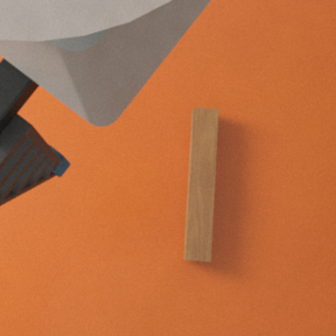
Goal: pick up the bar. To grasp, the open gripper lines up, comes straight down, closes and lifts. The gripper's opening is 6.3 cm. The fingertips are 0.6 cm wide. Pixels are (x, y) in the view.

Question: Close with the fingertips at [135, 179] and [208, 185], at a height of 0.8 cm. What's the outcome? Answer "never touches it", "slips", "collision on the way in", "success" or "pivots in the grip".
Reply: collision on the way in
